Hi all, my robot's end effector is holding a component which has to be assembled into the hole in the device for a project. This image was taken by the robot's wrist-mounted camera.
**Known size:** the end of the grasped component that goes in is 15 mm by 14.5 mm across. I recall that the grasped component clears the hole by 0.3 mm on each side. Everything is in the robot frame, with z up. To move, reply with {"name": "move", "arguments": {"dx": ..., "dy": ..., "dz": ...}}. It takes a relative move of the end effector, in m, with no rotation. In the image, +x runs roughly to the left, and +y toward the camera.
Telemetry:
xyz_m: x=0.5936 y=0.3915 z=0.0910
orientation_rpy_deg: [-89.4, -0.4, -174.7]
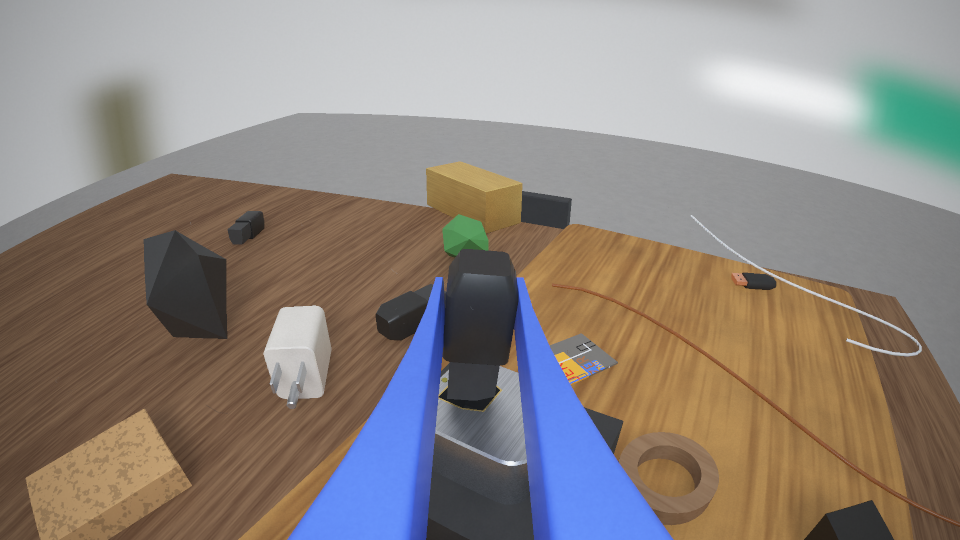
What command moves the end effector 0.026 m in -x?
{"name": "move", "arguments": {"dx": -0.0260, "dy": 0.0000, "dz": 0.0000}}
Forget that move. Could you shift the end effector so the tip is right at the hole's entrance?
{"name": "move", "arguments": {"dx": 0.0000, "dy": 0.0001, "dz": -0.0034}}
